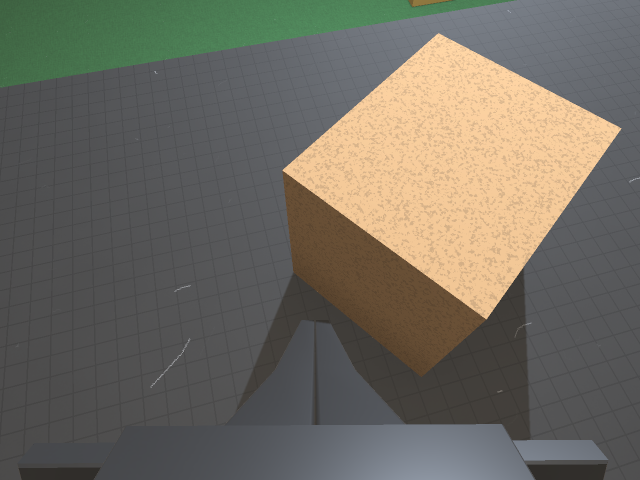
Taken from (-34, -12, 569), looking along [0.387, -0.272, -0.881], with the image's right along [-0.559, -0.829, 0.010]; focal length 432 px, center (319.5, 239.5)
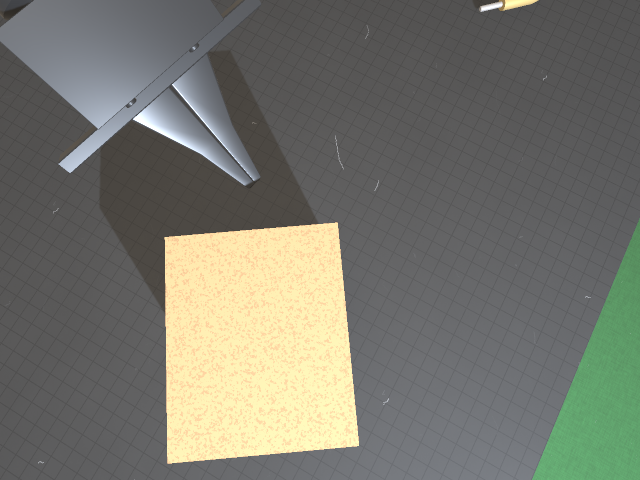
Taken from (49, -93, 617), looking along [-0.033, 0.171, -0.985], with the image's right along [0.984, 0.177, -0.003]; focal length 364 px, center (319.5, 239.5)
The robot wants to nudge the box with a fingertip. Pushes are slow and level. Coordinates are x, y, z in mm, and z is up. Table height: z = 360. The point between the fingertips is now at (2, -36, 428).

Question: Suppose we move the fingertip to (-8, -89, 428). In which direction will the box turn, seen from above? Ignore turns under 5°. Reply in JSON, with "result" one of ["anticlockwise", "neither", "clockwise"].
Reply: {"result": "anticlockwise"}

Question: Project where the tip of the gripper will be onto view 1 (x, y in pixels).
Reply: (451, 268)

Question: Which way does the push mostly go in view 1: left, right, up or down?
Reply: right

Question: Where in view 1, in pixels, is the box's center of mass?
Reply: (429, 212)

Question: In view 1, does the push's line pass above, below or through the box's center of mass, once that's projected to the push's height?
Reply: Below it

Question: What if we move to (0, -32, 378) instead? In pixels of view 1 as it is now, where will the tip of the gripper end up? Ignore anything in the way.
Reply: (309, 368)

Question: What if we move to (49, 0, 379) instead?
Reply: (191, 318)

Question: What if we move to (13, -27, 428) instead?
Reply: (275, 314)
